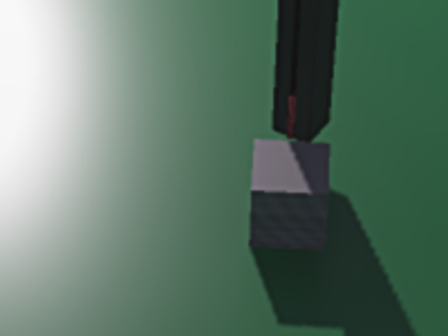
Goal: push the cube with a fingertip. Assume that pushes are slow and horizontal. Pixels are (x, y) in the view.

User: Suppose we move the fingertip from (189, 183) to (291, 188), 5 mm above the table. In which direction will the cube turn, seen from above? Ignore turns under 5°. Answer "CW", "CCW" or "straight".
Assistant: CW
